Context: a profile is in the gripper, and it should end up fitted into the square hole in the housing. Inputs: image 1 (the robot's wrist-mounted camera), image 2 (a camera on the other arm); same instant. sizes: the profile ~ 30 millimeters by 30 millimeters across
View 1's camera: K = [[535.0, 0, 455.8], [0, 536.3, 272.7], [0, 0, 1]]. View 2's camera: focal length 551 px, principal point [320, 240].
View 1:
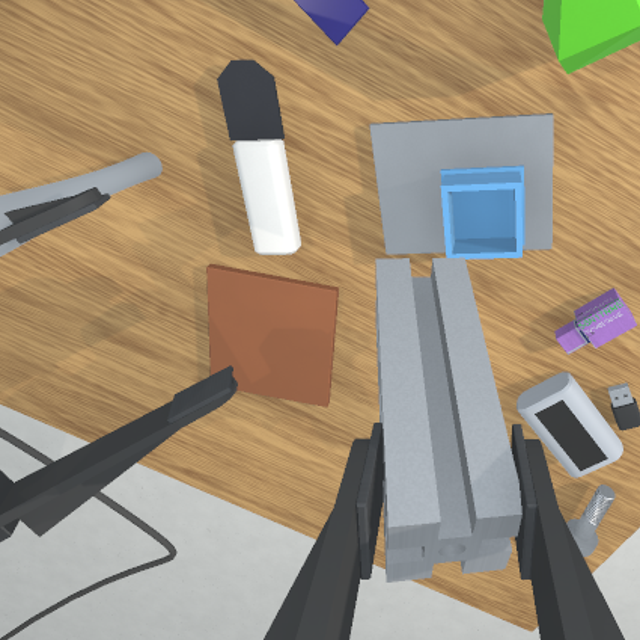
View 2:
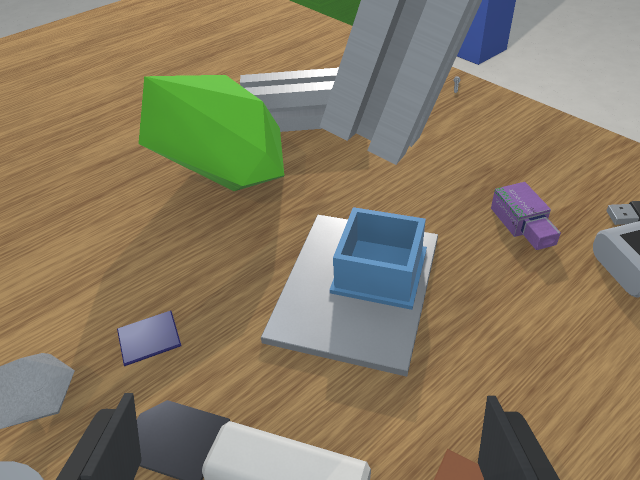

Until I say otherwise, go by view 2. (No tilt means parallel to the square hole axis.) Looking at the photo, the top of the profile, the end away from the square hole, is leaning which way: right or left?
right
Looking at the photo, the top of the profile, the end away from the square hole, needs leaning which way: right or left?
left
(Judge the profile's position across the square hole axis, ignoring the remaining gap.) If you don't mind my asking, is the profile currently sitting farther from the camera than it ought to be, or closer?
closer
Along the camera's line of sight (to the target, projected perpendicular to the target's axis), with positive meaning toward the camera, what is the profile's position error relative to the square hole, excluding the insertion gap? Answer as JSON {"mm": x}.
{"mm": 19.9}
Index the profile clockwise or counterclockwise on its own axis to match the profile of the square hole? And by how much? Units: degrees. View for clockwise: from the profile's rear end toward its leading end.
9 degrees counterclockwise
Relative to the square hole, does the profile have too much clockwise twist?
Yes.
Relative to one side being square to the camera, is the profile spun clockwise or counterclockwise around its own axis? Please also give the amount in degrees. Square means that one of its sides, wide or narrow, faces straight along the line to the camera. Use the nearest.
11 degrees clockwise
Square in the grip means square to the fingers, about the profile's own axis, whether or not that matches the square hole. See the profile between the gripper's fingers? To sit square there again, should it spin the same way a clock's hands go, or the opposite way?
It should spin the opposite way to a clock's hands, by 5°.
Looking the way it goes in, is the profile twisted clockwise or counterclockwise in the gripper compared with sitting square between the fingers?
It's twisted clockwise in the gripper.
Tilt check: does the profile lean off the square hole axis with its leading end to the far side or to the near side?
Near side
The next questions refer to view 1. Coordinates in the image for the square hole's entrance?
[482, 222]
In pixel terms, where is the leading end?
[418, 291]
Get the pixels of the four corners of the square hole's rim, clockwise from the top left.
[447, 191], [515, 189], [516, 252], [452, 254]
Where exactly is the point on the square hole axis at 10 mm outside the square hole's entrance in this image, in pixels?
[481, 229]
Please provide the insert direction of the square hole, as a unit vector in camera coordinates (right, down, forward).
[0.08, -0.42, 0.91]
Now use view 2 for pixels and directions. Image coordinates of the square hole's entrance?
[380, 237]
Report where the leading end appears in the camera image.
[371, 132]
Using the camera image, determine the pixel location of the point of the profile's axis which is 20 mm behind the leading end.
[391, 81]
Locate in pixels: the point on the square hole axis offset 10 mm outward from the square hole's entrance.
[381, 222]
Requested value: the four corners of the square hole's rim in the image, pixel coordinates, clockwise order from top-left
[357, 211], [418, 221], [406, 266], [340, 254]
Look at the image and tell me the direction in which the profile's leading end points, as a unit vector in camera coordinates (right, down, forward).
[-0.29, 0.76, 0.59]
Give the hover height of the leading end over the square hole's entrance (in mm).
71.9
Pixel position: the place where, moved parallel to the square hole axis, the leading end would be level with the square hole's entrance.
[369, 267]
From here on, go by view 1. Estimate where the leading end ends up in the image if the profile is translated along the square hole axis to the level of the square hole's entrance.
[439, 223]
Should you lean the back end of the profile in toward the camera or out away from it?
toward
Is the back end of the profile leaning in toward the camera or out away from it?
away
